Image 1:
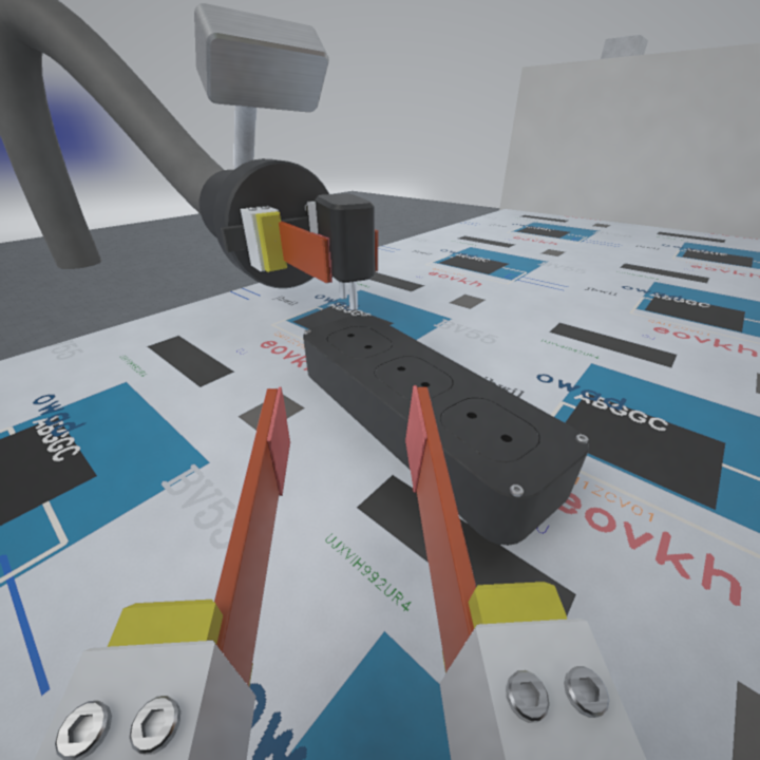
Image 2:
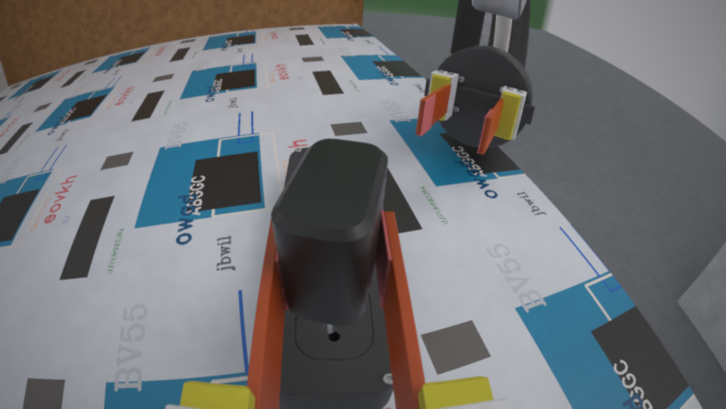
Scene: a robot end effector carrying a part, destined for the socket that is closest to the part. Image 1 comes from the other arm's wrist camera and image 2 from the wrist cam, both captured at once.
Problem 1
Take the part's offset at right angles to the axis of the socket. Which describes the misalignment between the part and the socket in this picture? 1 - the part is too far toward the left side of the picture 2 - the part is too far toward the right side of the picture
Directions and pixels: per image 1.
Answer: 1

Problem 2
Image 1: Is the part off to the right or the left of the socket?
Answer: It's off to the left.

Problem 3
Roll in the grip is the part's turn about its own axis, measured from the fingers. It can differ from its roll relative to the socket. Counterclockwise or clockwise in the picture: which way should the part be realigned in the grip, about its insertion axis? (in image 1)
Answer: counterclockwise

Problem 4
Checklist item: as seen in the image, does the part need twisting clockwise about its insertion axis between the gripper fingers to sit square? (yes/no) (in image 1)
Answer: No

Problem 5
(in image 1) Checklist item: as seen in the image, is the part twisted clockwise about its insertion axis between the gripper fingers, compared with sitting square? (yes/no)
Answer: Yes

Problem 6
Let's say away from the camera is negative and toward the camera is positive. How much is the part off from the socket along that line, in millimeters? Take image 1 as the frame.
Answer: -6.9 mm

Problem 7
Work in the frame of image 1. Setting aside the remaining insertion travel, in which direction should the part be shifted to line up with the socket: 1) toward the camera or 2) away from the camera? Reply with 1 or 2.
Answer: 1

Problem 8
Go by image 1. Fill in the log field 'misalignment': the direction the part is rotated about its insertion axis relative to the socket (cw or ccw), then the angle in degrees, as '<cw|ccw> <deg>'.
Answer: cw 14

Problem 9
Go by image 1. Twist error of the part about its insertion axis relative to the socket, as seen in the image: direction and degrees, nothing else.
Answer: clockwise 14°
